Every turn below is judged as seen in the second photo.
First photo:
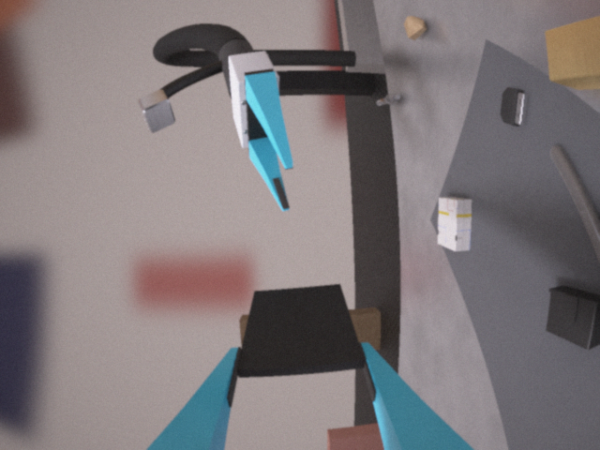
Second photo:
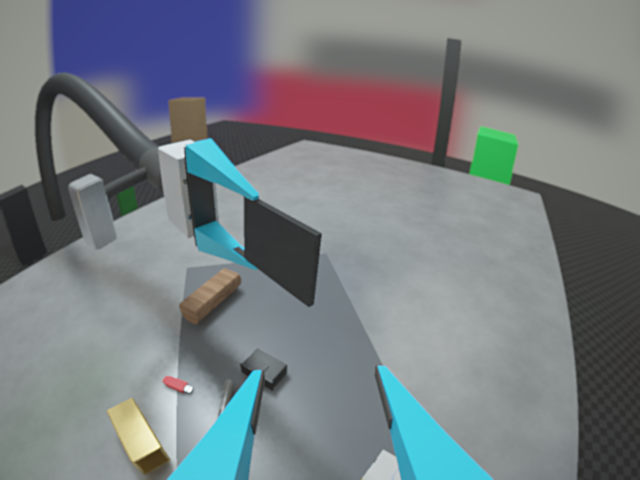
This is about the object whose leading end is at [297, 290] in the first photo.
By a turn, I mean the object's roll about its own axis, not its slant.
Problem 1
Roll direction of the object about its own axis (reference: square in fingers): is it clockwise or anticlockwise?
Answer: clockwise

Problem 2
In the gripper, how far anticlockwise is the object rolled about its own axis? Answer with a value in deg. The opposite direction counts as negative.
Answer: -3

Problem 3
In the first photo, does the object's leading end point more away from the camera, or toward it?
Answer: away
